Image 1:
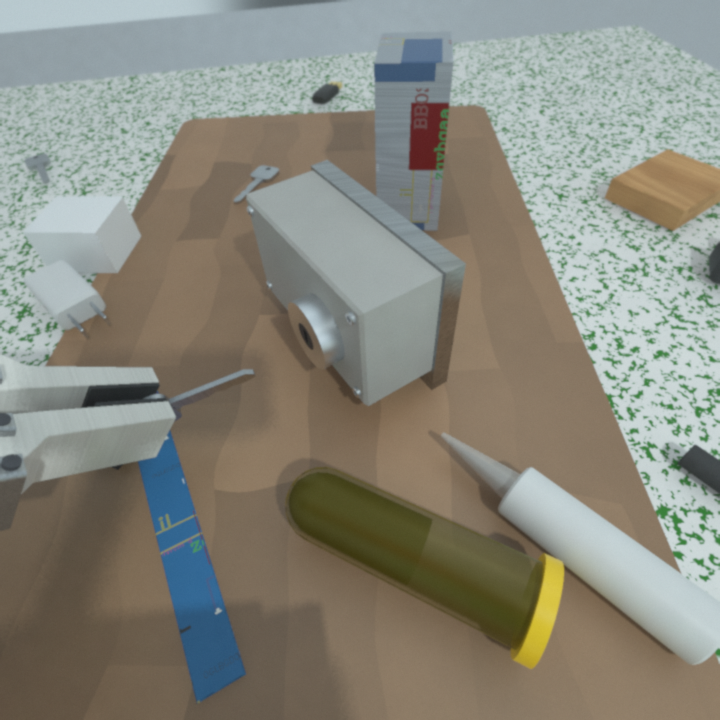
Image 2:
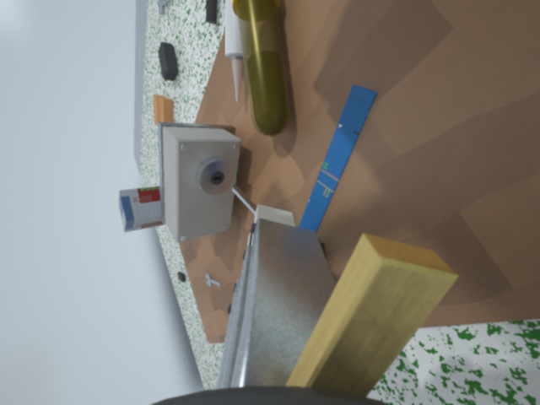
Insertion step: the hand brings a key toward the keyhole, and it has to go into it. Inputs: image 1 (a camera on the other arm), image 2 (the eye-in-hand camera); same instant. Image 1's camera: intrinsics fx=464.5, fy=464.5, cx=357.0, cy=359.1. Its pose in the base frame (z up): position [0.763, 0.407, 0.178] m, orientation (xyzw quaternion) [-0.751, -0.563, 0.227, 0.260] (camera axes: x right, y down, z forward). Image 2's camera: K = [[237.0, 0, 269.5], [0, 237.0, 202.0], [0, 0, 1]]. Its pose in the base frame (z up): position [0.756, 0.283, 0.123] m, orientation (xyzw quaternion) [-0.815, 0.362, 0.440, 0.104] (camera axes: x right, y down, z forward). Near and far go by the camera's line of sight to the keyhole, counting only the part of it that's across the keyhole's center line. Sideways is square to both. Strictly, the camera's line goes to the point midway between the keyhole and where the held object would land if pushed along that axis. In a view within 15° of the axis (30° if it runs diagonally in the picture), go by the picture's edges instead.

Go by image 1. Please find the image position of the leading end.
(254,372)
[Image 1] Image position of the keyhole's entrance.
(305,336)
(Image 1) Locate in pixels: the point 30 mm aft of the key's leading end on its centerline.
(182,401)
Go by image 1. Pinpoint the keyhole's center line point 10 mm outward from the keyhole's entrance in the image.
(284,346)
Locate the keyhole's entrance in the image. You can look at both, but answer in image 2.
(217,178)
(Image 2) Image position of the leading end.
(233,185)
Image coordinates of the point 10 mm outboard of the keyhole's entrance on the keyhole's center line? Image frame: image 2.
(223,183)
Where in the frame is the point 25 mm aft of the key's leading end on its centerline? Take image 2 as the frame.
(254,208)
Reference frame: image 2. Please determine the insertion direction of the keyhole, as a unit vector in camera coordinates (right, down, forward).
[-0.58, -0.47, 0.66]
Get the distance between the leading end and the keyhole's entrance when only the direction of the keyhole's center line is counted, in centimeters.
2.61 cm
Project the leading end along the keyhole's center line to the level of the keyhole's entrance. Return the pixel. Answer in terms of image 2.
(218,172)
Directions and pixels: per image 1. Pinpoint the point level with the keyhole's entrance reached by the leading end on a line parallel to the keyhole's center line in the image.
(312,344)
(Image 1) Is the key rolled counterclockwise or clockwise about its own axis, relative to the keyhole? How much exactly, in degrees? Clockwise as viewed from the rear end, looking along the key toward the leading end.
Hard to tell from this view: somewhere between 29 degrees clockwise and 0 degrees. A closer look or another angle would help.
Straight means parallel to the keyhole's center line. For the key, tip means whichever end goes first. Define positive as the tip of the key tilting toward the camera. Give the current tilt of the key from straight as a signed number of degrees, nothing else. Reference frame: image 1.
19
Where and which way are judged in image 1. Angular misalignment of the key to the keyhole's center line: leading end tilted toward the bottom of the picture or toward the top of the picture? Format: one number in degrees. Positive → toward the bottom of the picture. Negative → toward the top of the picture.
5
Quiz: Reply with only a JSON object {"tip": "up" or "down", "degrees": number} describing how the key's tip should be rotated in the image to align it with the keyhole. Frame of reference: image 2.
{"tip": "down", "degrees": 4}
